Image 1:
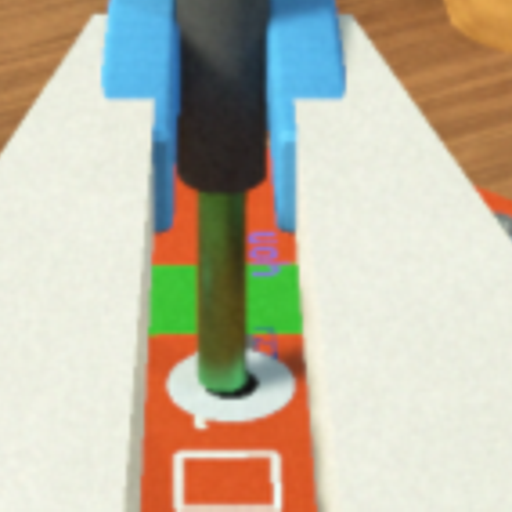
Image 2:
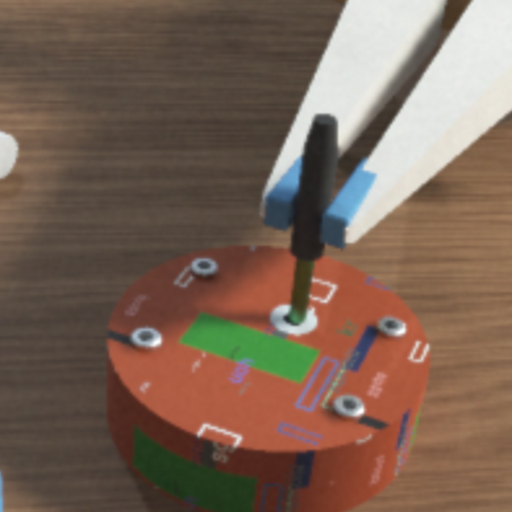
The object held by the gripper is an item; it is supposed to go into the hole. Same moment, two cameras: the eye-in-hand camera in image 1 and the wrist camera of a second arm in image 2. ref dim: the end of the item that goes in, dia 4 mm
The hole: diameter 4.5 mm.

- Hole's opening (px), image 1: (231, 384)
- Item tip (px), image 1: (222, 383)
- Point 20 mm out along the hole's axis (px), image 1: (231, 150)
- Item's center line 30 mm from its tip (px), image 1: (222, 28)
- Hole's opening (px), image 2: (293, 319)
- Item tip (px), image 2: (297, 319)
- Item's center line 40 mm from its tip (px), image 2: (319, 160)
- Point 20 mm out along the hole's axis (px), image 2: (304, 243)
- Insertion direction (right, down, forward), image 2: [-0.12, 0.81, 0.58]
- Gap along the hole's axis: 0 mm
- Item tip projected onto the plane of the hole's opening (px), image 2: (297, 319)
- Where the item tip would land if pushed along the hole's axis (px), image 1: (222, 385)
